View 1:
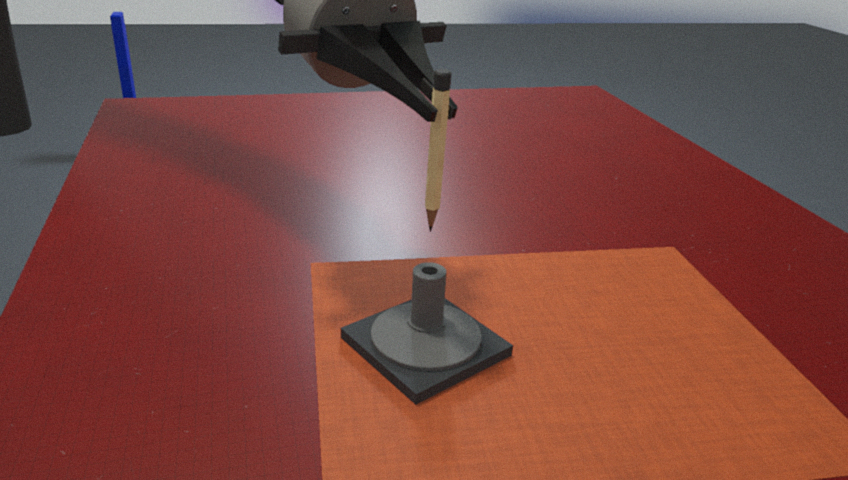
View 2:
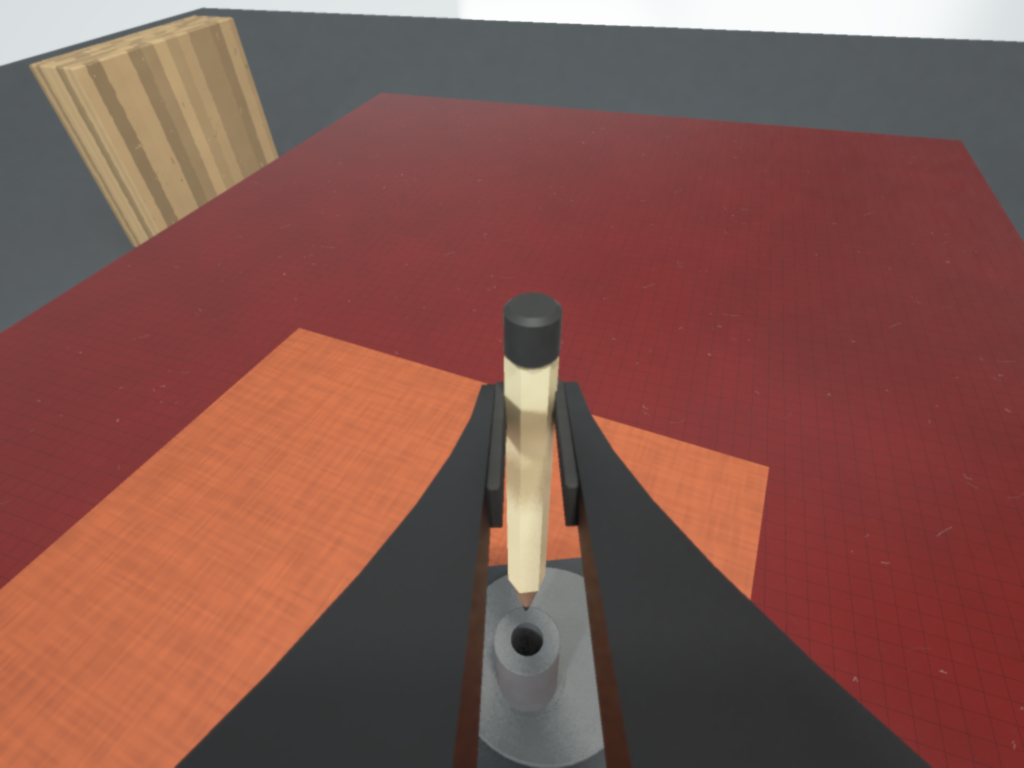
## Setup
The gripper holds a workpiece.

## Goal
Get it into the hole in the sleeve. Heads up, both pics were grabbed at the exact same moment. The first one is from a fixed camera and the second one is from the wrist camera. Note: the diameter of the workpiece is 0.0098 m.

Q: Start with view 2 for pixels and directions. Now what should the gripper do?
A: Tilt the workpiece's back end 3 degrees toward the viewer, pivoting on its lower end. Move the workpiece 2.0 mm away from the viewer. Then guide it straight in.
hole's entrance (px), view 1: [429, 270]
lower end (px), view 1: [430, 231]
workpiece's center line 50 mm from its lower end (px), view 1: [436, 158]
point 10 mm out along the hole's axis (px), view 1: [430, 256]
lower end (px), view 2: [526, 609]
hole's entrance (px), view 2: [527, 639]
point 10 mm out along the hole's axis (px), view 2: [526, 626]
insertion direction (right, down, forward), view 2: [0.03, 0.72, 0.70]
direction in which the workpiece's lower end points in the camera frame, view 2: [0.01, 0.76, 0.65]
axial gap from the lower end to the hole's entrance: 27.4 mm
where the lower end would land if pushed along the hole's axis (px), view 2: [527, 645]
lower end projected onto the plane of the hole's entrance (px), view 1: [428, 269]
